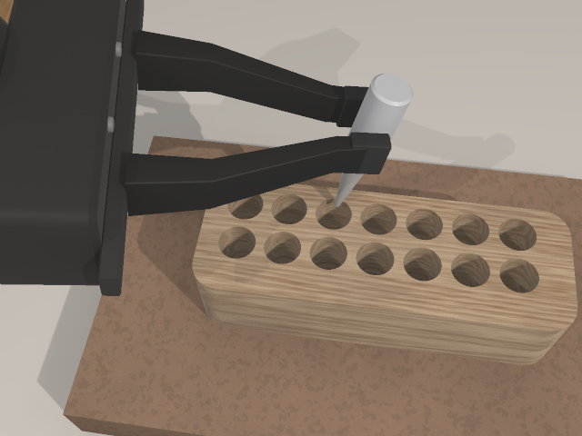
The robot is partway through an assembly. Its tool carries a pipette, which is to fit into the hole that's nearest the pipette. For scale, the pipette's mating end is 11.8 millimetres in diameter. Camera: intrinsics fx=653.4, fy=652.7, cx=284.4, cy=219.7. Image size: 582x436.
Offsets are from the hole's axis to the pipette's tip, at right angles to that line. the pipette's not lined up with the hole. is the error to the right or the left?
to the right
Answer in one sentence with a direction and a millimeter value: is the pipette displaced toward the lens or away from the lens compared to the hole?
It is displaced 4.3 mm away from the lens.
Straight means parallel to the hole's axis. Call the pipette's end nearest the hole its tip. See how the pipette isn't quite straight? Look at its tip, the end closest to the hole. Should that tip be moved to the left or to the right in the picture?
Right
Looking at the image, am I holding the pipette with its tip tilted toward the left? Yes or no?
Yes
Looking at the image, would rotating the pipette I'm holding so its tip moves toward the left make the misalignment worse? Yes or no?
Yes
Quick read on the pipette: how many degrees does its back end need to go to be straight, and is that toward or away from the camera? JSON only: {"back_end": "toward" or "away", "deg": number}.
{"back_end": "toward", "deg": 3}
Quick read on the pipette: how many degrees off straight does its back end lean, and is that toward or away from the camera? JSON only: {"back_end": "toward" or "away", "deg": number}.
{"back_end": "away", "deg": 3}
